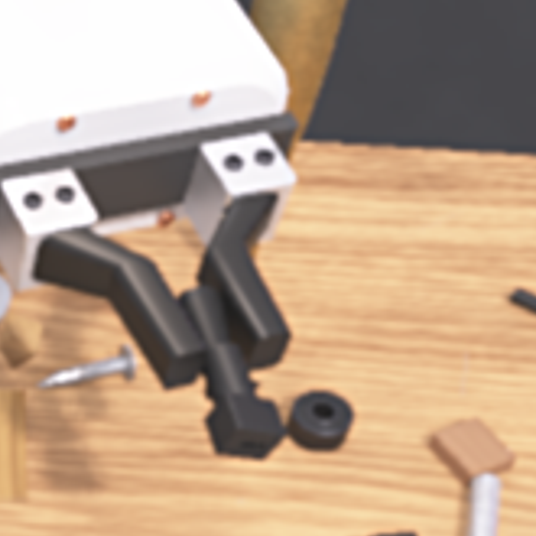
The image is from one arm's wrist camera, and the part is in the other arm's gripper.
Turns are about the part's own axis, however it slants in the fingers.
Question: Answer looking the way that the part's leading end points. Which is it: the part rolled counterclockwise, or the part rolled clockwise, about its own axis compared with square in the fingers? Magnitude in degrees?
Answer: Counterclockwise, 19.0°
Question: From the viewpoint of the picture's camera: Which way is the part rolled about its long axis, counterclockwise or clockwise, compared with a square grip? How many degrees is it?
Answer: Clockwise, 19.0°
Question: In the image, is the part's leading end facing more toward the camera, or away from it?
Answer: Toward
